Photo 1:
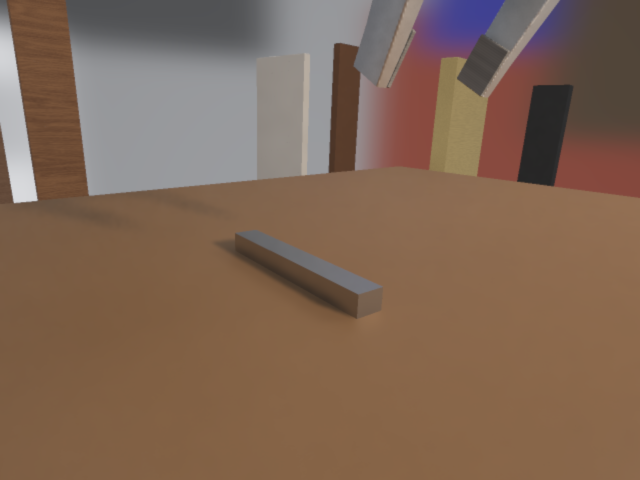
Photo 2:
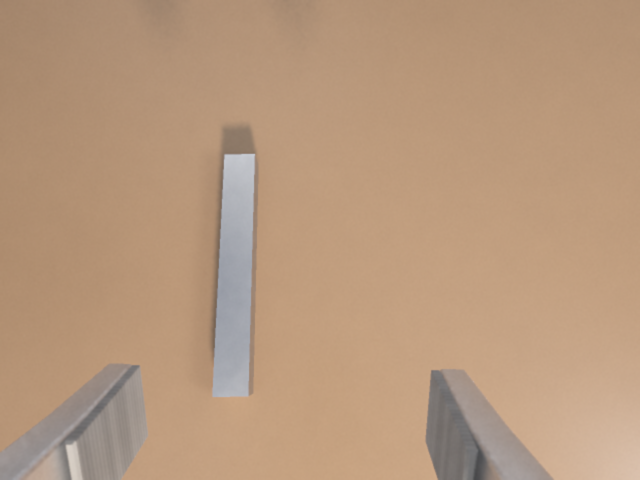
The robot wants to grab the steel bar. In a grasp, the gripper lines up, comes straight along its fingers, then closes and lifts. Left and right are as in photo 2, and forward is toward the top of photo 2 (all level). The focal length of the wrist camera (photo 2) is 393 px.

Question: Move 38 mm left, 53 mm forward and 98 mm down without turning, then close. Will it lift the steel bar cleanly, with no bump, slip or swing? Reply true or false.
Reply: false

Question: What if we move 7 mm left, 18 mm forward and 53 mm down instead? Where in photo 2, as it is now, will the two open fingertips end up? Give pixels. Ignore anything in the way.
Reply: (193, 335) and (371, 338)
